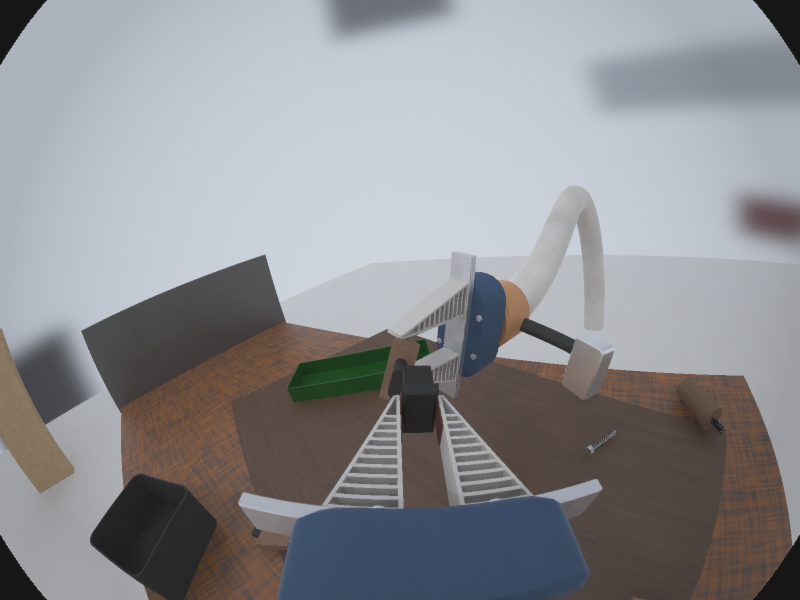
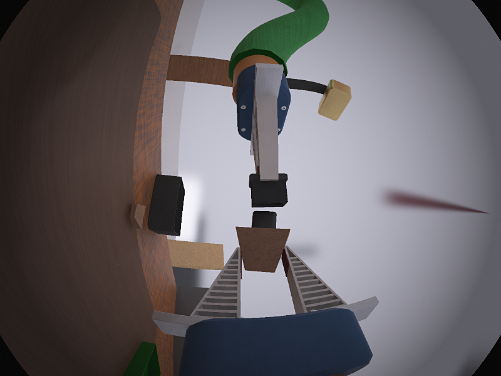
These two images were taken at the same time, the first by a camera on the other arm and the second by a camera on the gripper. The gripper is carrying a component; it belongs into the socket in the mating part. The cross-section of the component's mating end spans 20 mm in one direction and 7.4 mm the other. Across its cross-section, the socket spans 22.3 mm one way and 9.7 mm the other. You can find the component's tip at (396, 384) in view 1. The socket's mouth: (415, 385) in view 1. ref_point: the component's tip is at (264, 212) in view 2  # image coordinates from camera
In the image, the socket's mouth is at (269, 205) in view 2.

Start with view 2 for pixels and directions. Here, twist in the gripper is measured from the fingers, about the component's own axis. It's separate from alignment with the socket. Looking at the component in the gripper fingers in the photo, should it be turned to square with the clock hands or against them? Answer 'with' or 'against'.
with
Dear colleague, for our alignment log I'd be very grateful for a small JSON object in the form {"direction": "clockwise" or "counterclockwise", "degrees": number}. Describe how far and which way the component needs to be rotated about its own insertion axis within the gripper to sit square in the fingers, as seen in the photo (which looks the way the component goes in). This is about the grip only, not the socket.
{"direction": "clockwise", "degrees": 11.3}
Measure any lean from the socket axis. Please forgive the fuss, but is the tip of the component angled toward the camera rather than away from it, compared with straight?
No
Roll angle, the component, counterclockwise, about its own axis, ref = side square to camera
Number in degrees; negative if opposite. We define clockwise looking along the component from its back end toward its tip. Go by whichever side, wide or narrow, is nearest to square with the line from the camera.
+6.6
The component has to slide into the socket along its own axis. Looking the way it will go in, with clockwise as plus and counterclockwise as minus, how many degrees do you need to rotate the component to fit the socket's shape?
+11.7°
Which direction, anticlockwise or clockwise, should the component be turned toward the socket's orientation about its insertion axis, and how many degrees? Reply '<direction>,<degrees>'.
clockwise,11.7
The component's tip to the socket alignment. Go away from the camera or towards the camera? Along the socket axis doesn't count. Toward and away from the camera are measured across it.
Towards
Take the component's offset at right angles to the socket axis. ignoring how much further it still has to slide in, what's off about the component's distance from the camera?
it's too far
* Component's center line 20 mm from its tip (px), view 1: (399, 369)
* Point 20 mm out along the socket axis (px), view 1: (413, 365)
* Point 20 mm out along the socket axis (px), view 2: (270, 230)
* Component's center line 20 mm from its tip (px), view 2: (263, 236)
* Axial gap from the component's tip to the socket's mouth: 0.0036 m
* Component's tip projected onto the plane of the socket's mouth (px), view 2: (264, 208)
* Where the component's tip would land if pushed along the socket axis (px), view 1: (396, 388)
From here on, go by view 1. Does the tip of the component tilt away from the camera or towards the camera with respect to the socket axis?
Towards
